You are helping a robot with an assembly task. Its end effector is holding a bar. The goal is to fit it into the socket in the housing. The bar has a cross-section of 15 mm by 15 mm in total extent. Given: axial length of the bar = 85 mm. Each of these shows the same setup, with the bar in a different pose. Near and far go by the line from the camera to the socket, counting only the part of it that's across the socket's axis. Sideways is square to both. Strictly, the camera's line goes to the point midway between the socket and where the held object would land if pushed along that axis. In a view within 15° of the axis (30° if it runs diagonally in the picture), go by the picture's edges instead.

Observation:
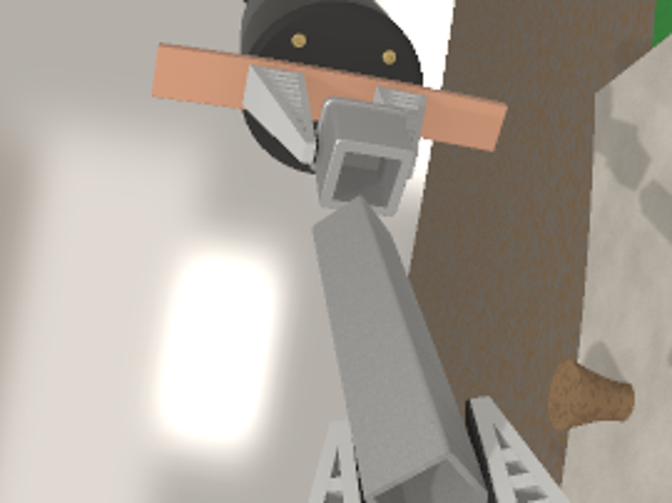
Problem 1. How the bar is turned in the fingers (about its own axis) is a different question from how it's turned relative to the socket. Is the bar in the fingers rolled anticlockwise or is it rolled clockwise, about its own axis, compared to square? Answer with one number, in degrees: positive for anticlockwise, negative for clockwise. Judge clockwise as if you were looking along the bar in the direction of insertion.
26
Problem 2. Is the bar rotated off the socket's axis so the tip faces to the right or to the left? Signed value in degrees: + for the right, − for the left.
-3
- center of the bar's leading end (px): (352,232)

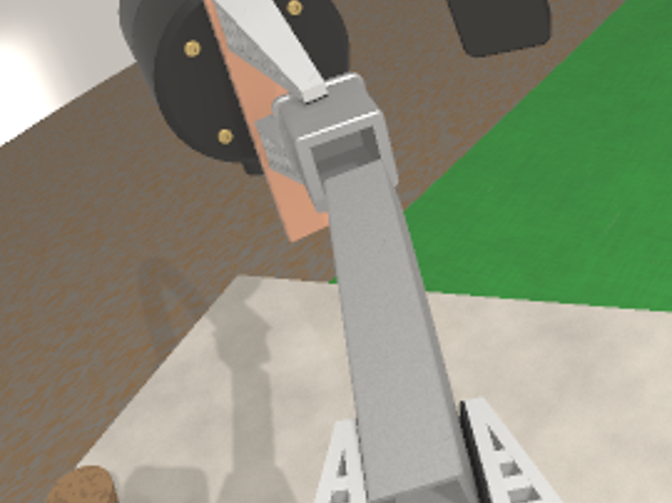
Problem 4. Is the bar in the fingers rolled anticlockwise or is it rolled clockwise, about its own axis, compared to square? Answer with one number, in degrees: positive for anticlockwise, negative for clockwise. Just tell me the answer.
14
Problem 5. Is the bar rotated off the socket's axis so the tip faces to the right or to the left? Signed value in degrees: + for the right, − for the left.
10
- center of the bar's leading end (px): (362,194)

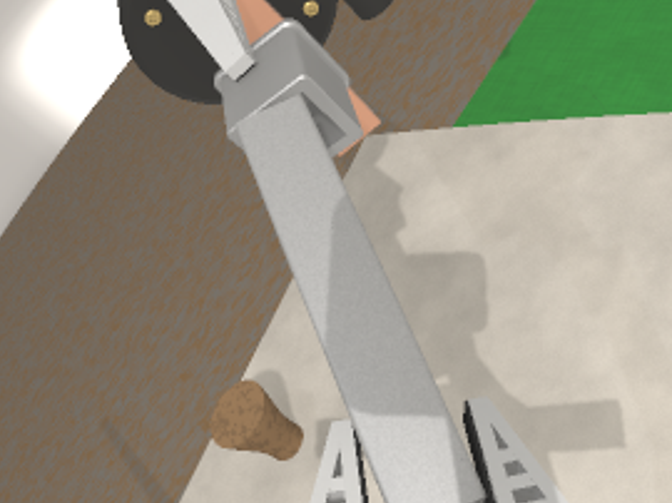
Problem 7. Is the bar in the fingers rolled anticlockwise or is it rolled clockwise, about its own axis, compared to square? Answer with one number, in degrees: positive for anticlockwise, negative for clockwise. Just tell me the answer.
7
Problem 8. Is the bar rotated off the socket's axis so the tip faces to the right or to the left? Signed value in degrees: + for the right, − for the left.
-8
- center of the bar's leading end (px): (276,129)

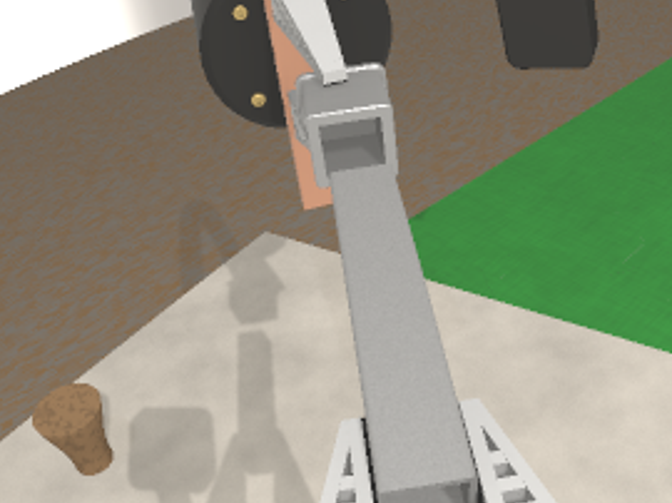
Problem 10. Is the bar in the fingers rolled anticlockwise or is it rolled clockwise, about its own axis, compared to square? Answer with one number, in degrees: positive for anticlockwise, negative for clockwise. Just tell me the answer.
0
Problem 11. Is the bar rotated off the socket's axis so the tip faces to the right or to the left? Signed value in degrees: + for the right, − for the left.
0
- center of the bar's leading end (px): (363,194)

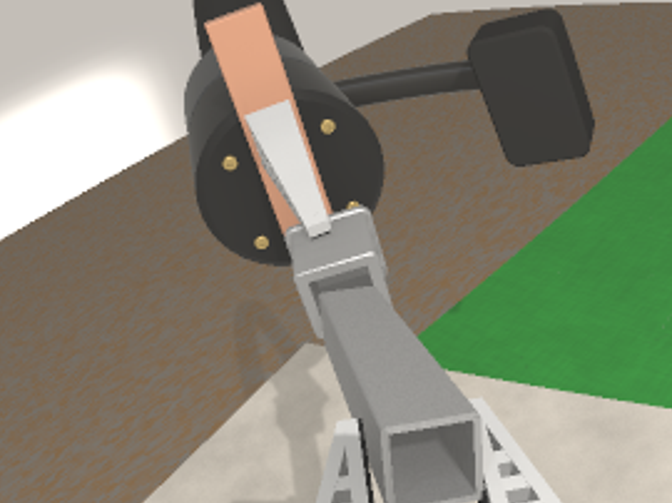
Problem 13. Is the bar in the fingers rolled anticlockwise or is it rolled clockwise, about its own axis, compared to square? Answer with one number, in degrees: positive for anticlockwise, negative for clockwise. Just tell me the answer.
-3
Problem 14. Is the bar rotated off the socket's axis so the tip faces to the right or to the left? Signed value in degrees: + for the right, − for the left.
-5
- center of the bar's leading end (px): (350,317)

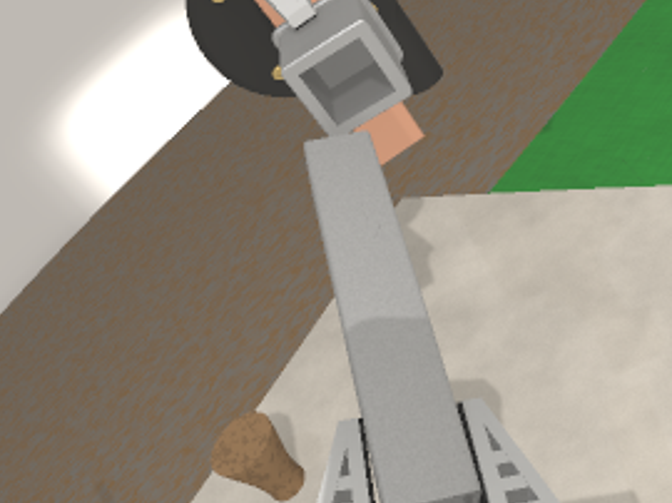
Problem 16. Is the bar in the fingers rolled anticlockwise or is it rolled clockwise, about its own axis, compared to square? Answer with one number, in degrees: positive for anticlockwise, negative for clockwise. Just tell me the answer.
0
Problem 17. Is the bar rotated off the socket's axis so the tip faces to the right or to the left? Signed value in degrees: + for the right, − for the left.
-3
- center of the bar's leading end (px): (339,160)

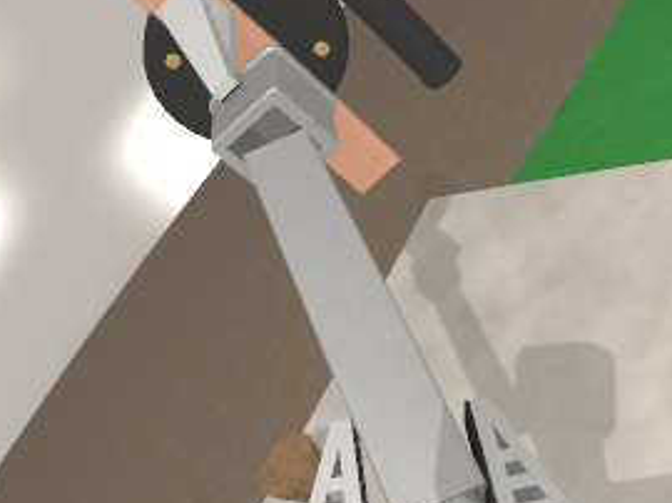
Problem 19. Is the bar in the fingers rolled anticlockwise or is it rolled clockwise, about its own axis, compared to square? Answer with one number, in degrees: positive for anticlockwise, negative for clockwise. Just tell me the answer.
6
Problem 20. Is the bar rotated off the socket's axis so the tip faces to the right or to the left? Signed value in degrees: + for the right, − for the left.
-15
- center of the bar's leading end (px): (283,164)

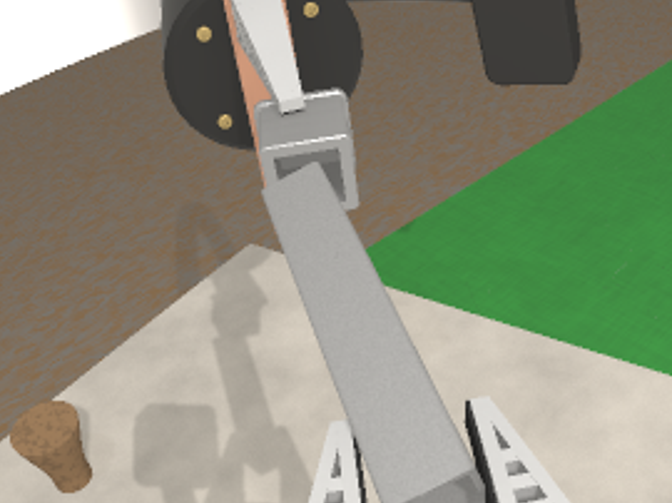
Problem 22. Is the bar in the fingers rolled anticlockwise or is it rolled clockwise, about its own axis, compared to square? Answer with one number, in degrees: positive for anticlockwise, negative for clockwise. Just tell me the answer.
16
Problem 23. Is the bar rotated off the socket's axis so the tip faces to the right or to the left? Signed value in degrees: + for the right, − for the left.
-11
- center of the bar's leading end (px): (301,197)
